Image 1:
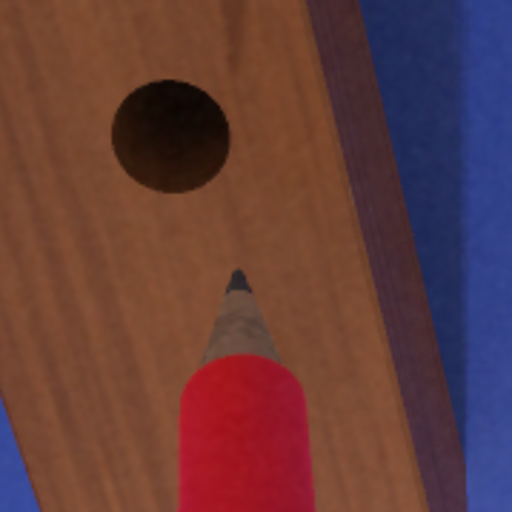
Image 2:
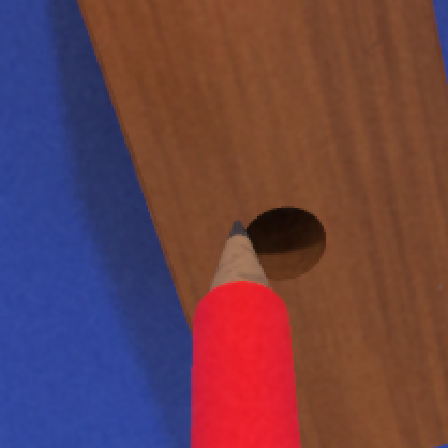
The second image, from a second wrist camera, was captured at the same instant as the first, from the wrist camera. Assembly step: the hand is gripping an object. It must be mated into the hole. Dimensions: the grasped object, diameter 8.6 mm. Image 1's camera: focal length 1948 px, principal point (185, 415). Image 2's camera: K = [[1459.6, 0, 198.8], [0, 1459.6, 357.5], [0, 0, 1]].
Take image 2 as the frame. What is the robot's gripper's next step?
Swing the object's back end 5.0° to the right and 5.7° further from the camera, pivoting on its leading end. Move the object 4 mm to the right and 9 mm further from the camera. Then slide it straight in.
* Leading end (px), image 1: (238, 273)
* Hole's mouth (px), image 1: (170, 137)
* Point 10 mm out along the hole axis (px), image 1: (154, 184)
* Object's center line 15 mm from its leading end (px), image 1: (241, 376)
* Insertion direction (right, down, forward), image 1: [0.11, -0.47, 0.87]
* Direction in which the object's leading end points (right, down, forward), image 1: [0.01, -0.54, 0.84]
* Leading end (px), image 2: (237, 223)
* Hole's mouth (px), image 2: (283, 244)
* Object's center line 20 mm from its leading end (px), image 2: (241, 328)
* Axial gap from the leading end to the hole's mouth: 8 mm
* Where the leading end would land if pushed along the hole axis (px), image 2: (228, 184)
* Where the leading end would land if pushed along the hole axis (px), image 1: (246, 233)

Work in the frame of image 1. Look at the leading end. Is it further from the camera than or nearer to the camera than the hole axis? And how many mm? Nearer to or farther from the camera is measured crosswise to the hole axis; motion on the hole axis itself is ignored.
6 mm further

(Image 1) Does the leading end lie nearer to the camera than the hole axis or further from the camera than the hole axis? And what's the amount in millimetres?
6 mm further
